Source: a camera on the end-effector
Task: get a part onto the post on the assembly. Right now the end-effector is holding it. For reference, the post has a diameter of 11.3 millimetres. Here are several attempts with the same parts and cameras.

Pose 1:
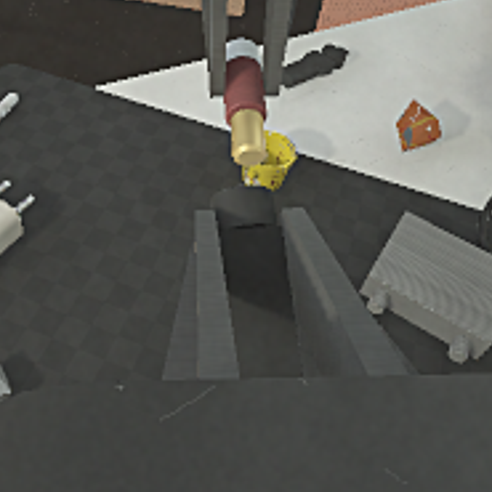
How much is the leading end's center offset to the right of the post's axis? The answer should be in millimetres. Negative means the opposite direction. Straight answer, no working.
-3.9

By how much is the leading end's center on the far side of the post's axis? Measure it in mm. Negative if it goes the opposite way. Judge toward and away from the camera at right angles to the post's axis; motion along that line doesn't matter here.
-18.5

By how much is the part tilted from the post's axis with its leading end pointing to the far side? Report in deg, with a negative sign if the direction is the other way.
-15

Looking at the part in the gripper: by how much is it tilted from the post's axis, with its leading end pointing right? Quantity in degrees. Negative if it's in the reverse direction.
-3

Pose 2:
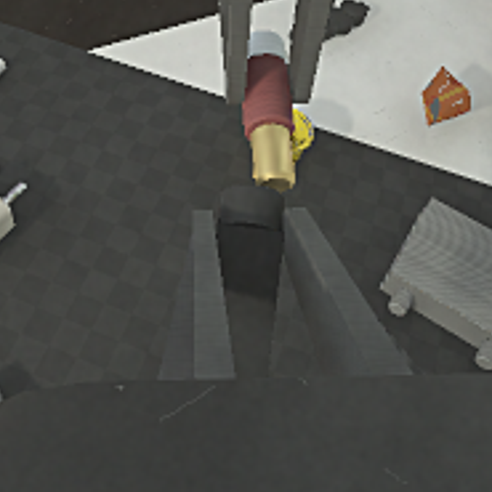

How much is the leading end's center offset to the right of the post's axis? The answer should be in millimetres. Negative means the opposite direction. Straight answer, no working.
-6.4

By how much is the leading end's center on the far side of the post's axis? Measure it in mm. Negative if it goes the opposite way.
0.3

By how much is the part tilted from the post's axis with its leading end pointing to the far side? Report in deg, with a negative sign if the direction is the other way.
-5

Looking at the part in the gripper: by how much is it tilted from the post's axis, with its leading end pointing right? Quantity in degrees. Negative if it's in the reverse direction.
10
